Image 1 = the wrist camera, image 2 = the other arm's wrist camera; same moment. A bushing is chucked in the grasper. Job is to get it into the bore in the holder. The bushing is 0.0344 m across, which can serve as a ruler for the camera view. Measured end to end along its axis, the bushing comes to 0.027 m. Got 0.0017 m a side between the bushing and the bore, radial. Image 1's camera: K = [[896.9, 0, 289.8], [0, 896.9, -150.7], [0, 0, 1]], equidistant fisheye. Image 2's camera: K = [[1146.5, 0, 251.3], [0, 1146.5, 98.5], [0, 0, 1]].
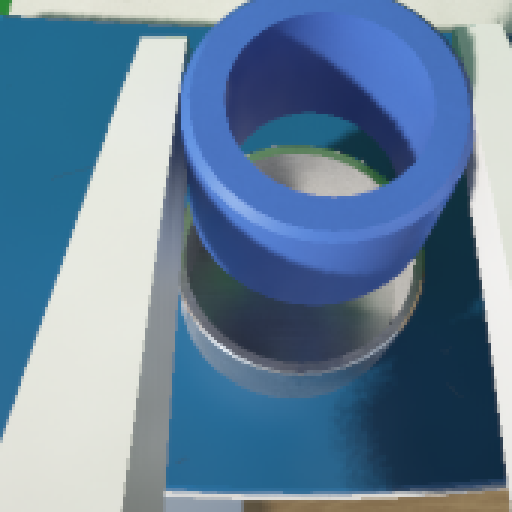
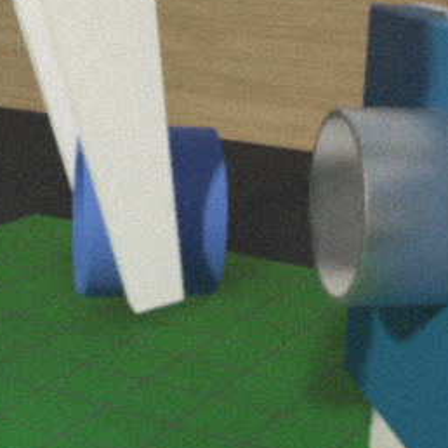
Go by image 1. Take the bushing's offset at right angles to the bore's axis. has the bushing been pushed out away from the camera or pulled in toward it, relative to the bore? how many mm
pushed out away from the camera, 1 mm
